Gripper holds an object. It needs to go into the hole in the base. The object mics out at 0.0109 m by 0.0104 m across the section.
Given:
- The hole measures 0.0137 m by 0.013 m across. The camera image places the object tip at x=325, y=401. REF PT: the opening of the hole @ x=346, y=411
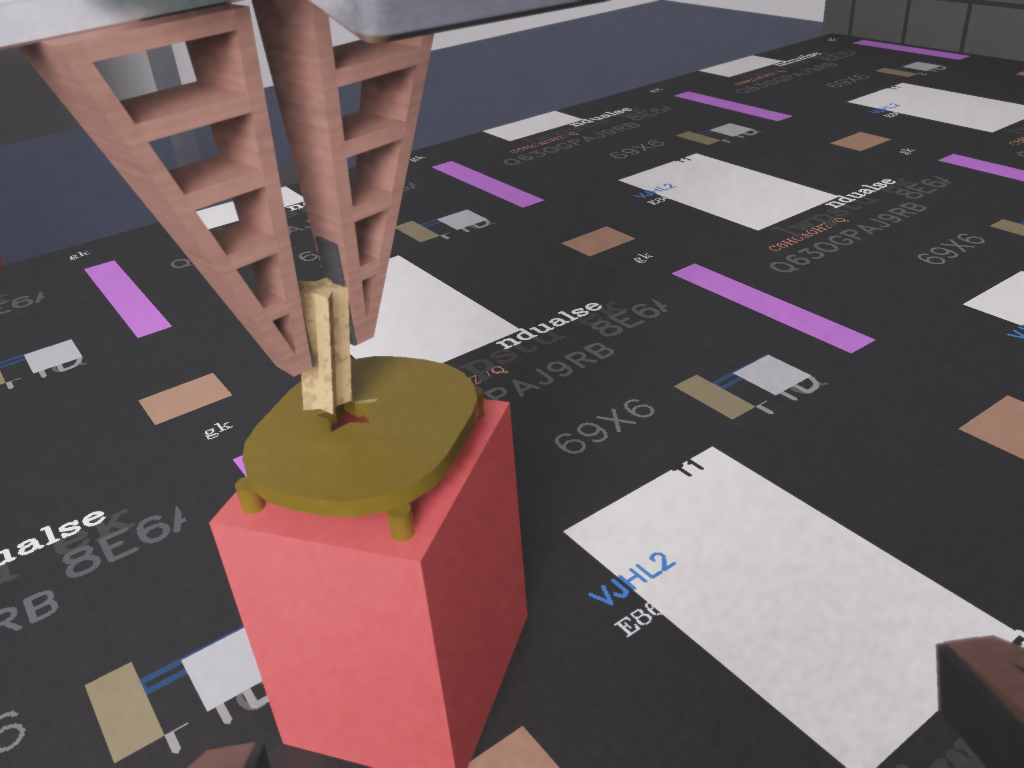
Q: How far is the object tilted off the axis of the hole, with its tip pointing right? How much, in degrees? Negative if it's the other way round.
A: -8
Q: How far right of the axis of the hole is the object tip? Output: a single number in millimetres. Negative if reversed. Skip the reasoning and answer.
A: -4.1
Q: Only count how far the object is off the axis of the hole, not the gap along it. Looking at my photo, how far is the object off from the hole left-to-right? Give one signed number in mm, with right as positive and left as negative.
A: -4.1 mm
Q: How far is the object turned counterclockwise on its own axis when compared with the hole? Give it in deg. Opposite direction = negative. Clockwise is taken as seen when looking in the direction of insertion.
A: -27
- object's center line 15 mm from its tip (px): x=322, y=342
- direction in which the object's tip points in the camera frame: [-0.07, 0.86, 0.51]
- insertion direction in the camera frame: [0.07, 0.84, 0.54]
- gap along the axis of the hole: 3.8 mm
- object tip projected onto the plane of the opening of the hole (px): x=328, y=415
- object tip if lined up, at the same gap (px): x=343, y=398
